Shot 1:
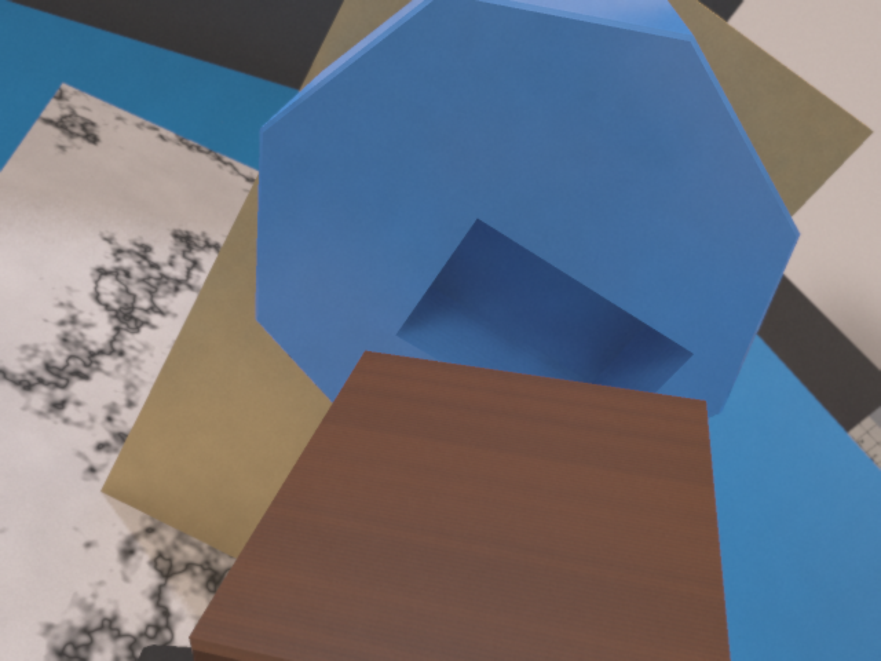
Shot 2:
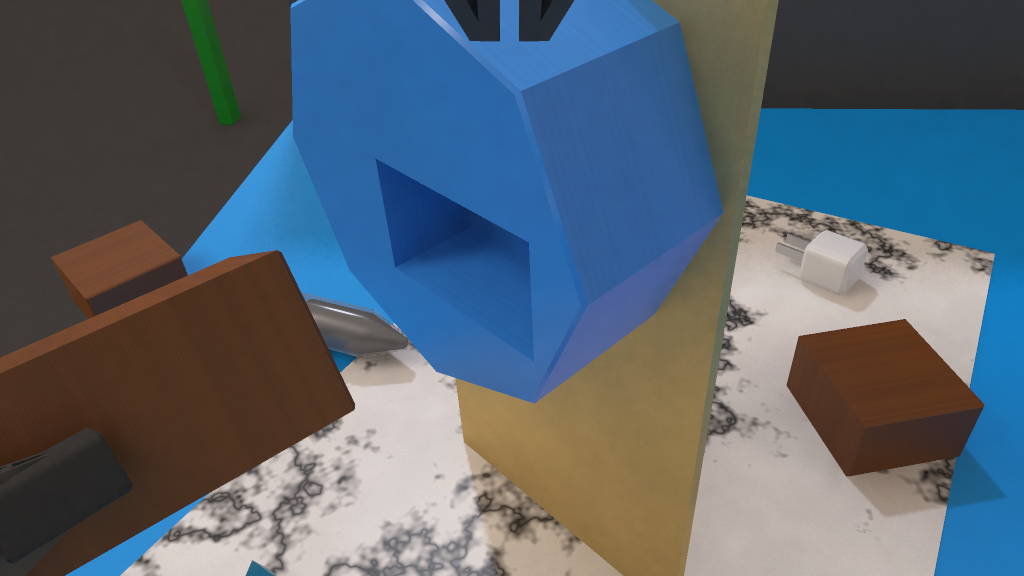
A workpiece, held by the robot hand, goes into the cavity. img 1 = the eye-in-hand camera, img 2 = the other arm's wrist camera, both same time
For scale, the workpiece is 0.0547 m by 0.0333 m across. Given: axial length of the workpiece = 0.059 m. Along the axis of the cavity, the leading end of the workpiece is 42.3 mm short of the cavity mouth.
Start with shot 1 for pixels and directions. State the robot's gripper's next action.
Tilt the workpiece's tail end 6 degrees to the right, pivoting on its leading end. Roll it 30 degrees clockwise, as seen from its tail end. Move the workpiece 2.8 mm to the right and 4.5 mm away from the viewer. Then push it straight in.
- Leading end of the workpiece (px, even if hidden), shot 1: (521, 453)
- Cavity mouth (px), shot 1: (541, 344)
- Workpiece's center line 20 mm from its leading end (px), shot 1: (502, 536)
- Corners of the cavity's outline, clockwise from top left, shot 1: (477, 218), (693, 353), (596, 451), (395, 335)
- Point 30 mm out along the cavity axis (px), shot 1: (538, 430)
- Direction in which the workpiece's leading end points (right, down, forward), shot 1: [0.22, -0.50, 0.84]
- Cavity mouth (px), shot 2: (452, 256)
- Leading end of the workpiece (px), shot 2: (287, 322)
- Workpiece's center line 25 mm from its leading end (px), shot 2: (174, 378)
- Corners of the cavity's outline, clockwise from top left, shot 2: (375, 158), (528, 242), (534, 362), (395, 267)
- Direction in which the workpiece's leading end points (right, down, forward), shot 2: [0.79, -0.43, 0.43]
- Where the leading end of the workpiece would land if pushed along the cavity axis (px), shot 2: (438, 241)
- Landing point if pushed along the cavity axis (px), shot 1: (529, 326)
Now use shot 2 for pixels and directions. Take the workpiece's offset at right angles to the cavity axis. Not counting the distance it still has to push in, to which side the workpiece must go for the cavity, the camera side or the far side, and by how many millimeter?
To the camera side, 2.2 mm.
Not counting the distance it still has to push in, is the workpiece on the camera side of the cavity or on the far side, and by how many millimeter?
On the far side, 2.2 mm.
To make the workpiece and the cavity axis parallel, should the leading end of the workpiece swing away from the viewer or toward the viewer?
Away
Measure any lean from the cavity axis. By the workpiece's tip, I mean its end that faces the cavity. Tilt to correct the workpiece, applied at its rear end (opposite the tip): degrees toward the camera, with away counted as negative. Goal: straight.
6°
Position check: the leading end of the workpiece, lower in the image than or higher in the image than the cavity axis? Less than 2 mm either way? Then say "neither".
Higher
